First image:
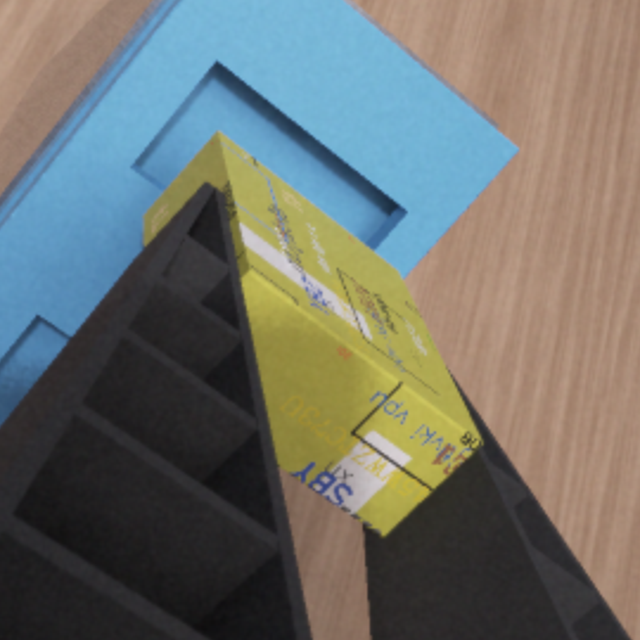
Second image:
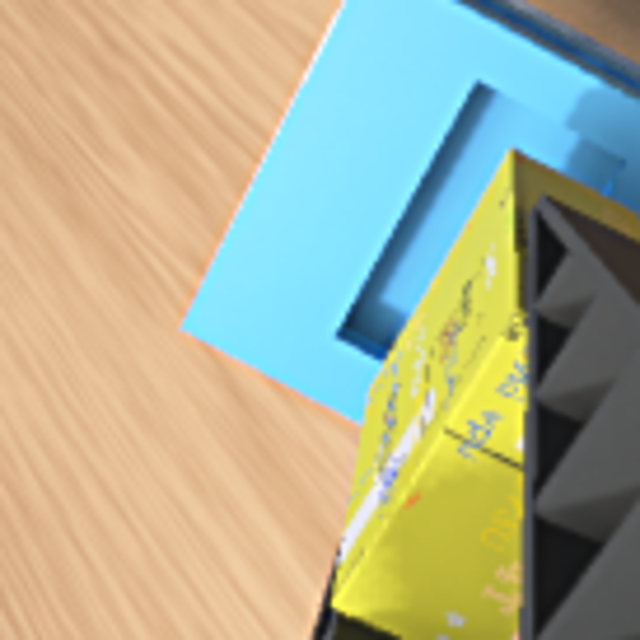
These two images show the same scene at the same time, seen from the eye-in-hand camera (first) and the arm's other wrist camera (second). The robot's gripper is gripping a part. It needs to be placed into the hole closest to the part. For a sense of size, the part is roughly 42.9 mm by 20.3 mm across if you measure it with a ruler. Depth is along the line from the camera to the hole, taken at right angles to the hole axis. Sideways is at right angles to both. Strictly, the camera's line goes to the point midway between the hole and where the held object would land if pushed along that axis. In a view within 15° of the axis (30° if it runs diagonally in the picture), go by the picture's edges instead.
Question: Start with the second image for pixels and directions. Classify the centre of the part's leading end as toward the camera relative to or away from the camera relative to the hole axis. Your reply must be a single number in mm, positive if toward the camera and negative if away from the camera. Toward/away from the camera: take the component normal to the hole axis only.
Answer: -0.5
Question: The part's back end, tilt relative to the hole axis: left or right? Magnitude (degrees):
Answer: Right, 4.6 degrees
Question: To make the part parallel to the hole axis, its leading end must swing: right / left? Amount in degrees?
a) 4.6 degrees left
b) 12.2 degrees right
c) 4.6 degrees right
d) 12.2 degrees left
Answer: c
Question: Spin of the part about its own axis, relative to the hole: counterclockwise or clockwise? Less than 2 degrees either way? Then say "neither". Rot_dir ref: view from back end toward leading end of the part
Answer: neither
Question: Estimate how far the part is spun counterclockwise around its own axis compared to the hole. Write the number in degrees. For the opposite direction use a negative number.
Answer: -0.5
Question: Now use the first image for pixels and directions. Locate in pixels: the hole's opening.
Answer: (271, 190)
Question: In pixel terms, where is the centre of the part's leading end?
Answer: (272, 242)
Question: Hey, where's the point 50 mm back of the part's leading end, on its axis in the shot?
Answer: (314, 390)
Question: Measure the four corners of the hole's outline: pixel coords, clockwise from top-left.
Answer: (216, 59), (408, 211), (322, 309), (129, 167)
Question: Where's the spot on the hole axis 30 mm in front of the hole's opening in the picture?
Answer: (299, 244)
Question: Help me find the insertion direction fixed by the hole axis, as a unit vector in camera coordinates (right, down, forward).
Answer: [-0.09, -0.34, 0.94]
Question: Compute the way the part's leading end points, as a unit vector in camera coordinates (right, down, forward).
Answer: [-0.05, -0.41, 0.91]
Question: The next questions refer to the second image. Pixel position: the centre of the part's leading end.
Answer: (499, 302)
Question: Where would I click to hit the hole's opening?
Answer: (476, 252)
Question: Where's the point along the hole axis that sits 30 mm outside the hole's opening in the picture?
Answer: (456, 329)
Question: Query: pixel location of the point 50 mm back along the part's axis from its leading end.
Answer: (500, 480)
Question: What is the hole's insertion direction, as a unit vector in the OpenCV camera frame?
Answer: [0.15, -0.37, 0.92]
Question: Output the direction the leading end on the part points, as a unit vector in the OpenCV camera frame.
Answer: [0.07, -0.39, 0.92]
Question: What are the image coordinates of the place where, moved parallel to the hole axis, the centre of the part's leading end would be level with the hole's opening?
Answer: (507, 262)
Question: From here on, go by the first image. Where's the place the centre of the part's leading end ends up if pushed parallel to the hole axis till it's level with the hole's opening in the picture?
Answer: (259, 212)
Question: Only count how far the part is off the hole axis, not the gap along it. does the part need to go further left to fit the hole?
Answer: no
